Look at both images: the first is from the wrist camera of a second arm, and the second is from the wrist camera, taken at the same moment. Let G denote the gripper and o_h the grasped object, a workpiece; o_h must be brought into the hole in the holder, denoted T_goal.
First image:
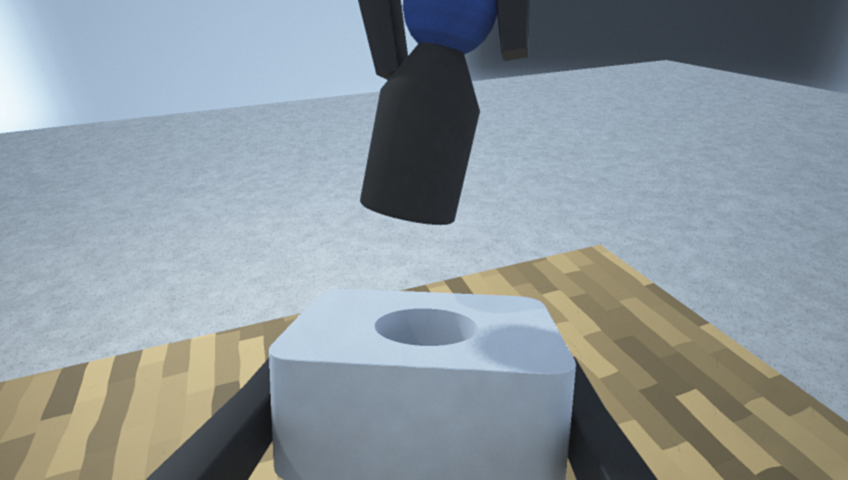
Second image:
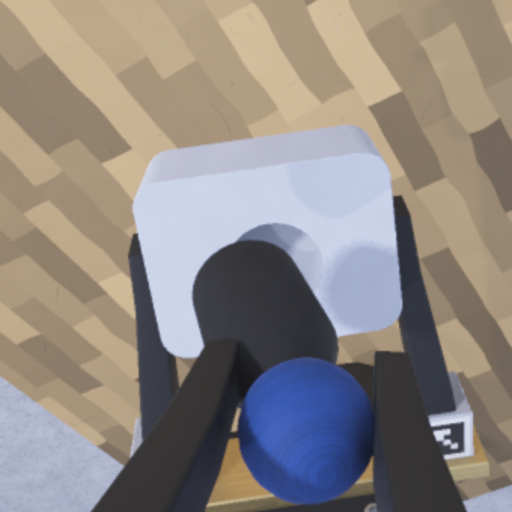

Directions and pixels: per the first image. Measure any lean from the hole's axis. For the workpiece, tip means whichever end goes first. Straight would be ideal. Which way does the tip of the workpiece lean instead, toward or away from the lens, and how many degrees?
Away from the lens, 2°
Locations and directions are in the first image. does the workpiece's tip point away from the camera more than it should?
yes
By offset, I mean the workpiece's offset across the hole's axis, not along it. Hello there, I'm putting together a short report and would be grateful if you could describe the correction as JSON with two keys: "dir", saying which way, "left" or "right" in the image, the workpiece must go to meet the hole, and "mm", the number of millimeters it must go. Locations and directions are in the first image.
{"dir": "right", "mm": 4.7}
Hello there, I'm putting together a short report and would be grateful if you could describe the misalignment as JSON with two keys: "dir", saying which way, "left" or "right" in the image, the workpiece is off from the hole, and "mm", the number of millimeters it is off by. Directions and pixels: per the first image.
{"dir": "left", "mm": 4.7}
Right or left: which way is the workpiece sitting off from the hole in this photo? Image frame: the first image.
left
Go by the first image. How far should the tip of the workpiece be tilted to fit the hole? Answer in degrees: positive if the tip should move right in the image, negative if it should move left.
+11°
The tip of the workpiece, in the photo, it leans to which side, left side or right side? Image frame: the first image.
left
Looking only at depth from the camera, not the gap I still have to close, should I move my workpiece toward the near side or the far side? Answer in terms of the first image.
Toward the near side.
